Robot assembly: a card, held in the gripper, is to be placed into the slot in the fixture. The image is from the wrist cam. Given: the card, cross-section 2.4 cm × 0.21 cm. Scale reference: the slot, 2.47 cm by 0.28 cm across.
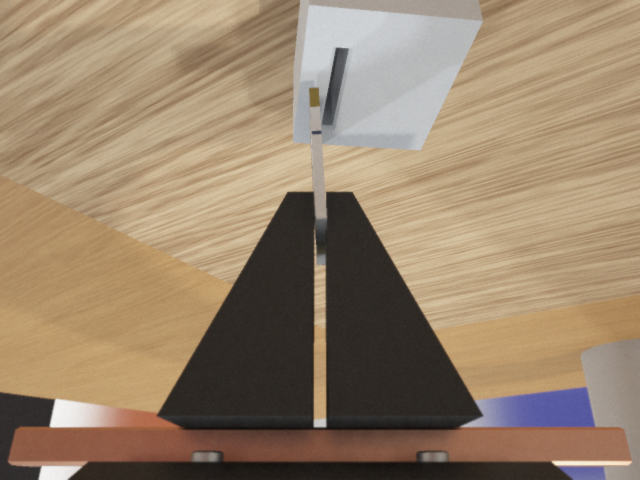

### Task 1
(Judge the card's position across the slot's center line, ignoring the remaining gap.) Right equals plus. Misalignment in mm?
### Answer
-4.7 mm
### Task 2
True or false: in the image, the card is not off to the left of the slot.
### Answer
False
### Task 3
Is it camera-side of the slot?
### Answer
No.
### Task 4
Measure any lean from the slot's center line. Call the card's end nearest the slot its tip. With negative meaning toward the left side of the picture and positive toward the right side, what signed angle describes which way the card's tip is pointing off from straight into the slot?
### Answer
-1.9°
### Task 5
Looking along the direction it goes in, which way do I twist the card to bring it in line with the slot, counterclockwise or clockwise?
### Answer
Twist it 6.9° clockwise.
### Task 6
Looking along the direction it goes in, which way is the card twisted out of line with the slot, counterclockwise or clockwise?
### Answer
It's twisted 6.9° counterclockwise out of line.
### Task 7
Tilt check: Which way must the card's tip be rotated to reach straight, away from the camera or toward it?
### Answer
The tip must be rotated 2.0° away from the camera.
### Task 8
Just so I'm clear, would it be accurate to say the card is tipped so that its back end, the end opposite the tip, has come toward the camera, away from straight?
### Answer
No
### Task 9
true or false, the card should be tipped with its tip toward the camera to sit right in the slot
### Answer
false
